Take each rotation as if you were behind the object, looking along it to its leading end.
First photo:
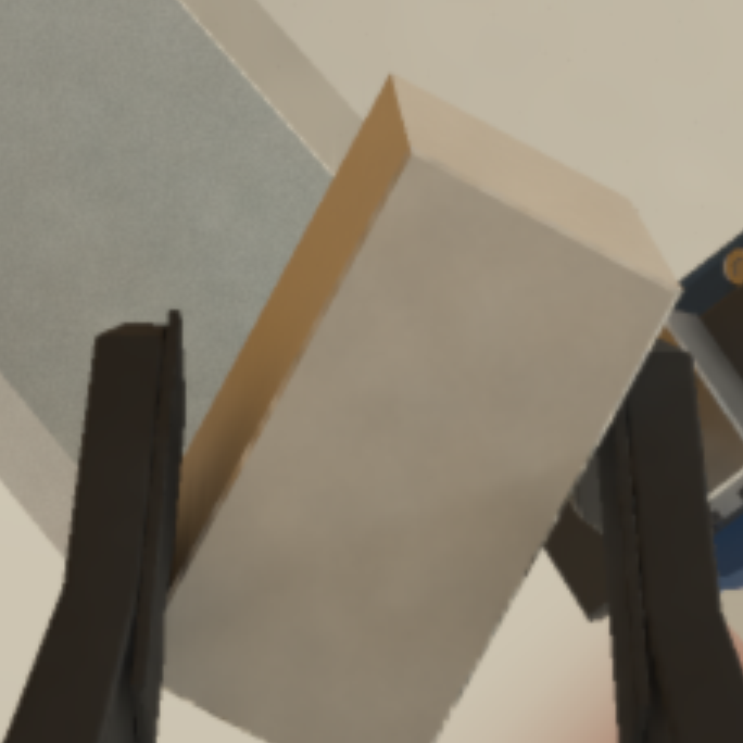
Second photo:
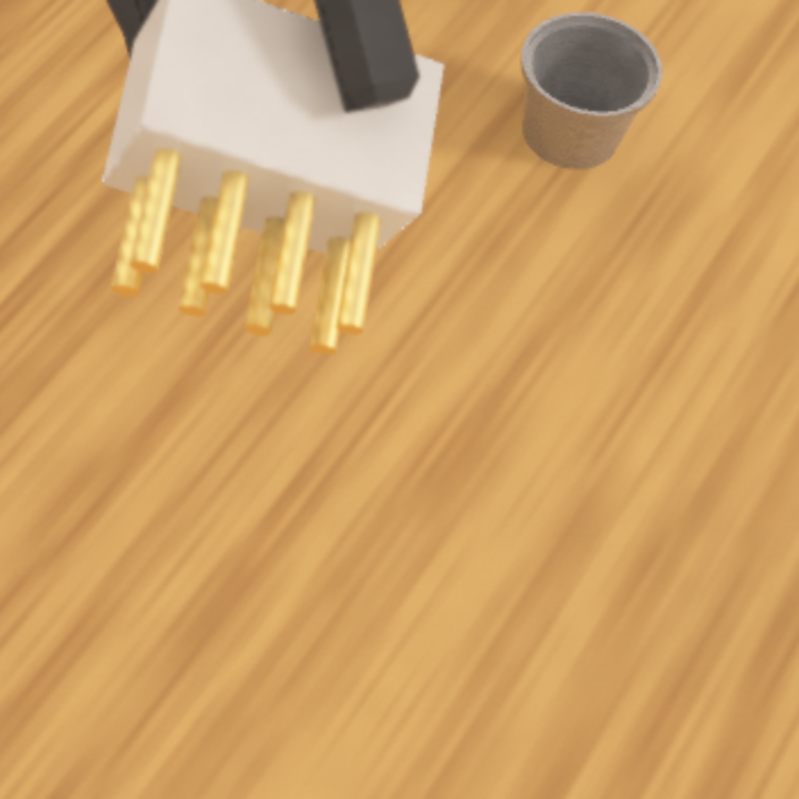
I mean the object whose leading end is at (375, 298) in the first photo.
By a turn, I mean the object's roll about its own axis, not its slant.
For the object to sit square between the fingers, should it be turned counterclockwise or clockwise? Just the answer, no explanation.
counterclockwise
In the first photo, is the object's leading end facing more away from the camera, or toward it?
away
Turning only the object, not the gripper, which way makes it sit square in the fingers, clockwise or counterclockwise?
counterclockwise
